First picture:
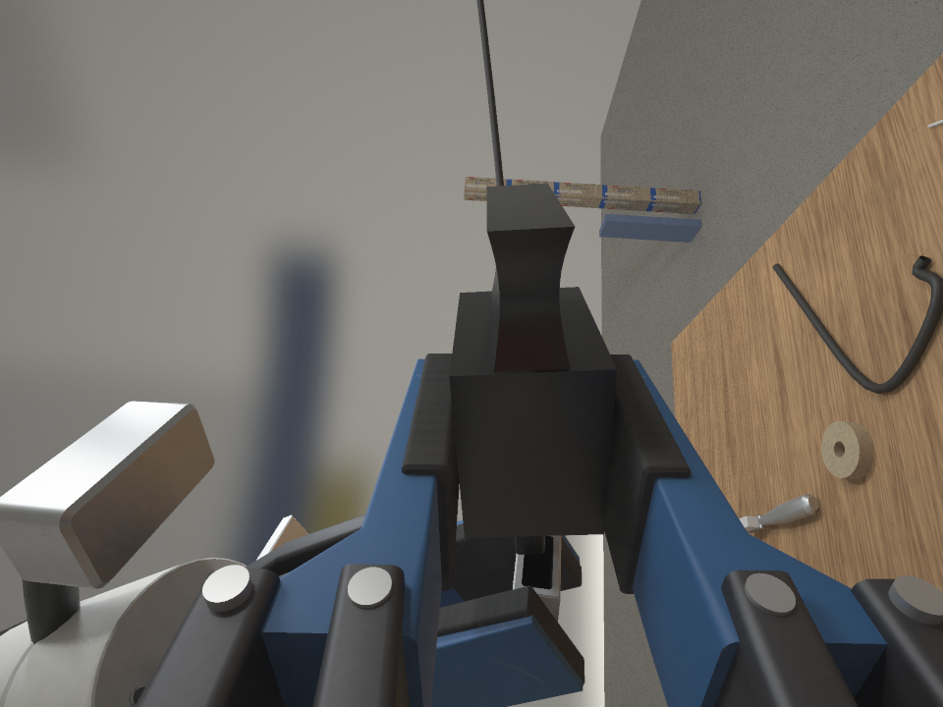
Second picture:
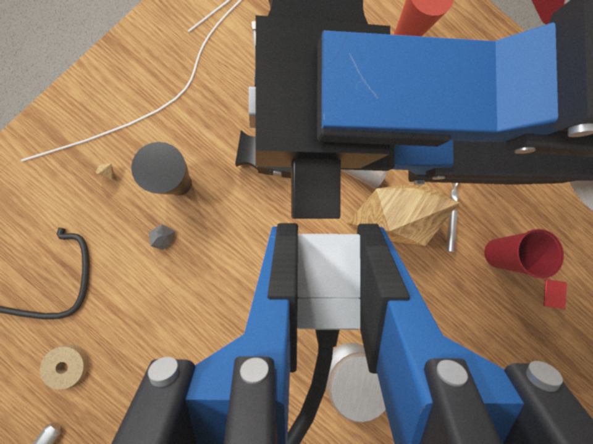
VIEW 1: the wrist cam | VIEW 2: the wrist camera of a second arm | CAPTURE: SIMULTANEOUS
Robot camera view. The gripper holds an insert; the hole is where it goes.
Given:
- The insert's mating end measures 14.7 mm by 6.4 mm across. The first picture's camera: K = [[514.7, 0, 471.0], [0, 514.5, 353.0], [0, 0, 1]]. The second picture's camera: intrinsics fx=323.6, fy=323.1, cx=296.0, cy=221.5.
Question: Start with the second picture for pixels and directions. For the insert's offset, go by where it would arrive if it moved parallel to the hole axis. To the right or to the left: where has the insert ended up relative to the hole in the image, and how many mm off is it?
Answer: To the left, 3.8 mm

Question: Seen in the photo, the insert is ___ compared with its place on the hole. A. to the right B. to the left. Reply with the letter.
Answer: B

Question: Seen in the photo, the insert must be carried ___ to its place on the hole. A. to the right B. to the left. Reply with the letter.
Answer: A

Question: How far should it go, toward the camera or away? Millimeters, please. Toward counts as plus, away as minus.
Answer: -3.2 mm

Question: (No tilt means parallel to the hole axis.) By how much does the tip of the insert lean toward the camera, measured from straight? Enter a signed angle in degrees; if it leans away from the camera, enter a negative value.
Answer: -3°

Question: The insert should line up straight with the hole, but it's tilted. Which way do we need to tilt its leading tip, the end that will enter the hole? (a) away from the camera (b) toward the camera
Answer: b
